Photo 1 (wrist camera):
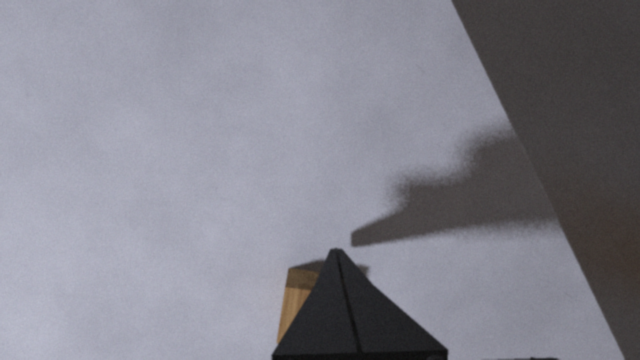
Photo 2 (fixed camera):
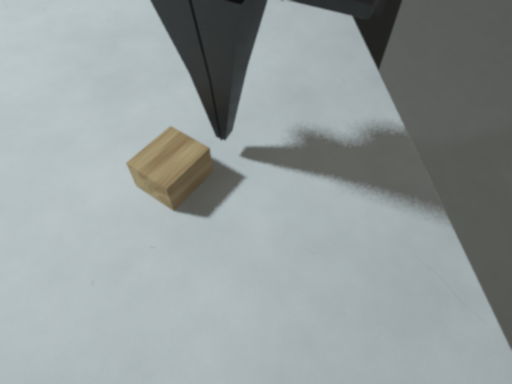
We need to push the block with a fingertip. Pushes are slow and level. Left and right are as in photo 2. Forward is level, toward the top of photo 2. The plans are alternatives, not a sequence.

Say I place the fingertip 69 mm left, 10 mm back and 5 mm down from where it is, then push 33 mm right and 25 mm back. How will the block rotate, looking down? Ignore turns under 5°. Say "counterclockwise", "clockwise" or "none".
counterclockwise

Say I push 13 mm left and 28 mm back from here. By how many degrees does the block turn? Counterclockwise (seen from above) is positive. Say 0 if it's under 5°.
-31

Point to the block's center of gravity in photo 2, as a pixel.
(172, 167)

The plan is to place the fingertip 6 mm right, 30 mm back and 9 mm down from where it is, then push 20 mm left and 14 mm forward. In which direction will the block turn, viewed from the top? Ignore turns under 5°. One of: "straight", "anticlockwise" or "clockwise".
anticlockwise

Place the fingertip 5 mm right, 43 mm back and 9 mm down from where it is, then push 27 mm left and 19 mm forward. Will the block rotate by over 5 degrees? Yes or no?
Yes

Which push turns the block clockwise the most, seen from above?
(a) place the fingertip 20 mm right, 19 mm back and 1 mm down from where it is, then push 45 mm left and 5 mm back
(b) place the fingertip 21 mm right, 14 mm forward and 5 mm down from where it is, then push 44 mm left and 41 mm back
(b)
